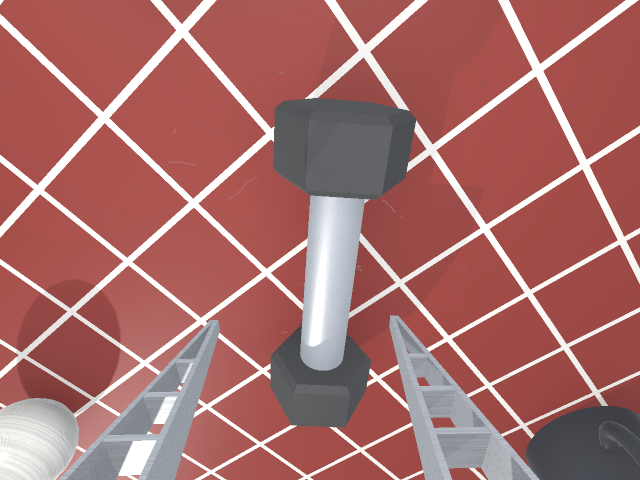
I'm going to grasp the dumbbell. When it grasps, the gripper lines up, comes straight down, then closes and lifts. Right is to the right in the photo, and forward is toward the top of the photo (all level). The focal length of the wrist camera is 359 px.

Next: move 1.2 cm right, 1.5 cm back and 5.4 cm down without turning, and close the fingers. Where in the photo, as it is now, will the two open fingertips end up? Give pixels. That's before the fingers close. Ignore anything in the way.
(273, 278) and (392, 275)

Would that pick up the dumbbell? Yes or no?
Yes
